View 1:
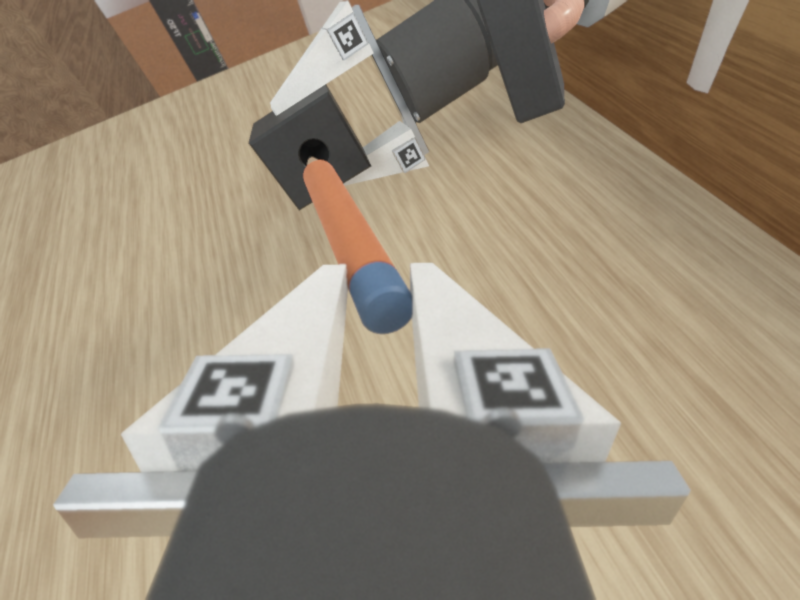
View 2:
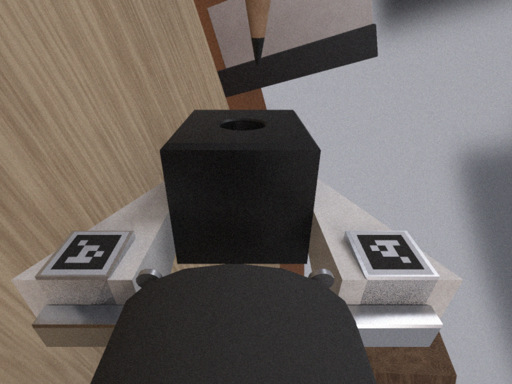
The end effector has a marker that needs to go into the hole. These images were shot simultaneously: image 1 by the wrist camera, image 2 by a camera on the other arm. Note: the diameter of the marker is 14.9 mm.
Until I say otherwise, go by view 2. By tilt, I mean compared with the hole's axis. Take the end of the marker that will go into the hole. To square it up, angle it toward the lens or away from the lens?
Toward the lens

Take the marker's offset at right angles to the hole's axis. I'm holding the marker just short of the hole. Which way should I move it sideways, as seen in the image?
Left.

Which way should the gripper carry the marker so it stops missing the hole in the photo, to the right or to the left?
It should carry it to the left.
